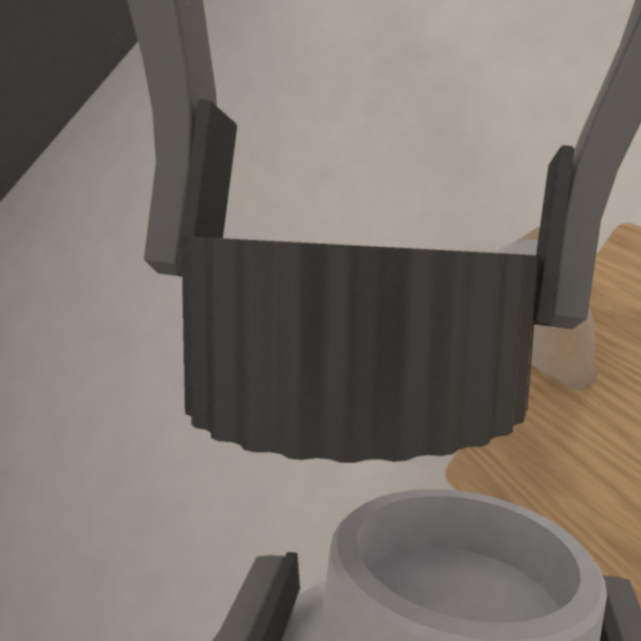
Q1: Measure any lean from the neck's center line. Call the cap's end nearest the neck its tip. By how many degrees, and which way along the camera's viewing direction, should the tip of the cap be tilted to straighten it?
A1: 4° toward the camera
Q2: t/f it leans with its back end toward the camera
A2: true
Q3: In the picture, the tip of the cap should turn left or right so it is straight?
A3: left
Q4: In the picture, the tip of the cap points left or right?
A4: right
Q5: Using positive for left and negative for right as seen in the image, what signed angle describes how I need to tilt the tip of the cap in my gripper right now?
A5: 5°
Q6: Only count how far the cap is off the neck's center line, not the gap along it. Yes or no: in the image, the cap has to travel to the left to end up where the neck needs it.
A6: No
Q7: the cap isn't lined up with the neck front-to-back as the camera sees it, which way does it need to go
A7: back, away from the camera
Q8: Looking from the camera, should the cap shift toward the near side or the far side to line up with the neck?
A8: Far side
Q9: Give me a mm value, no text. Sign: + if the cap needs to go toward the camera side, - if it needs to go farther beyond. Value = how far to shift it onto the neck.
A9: -4.6
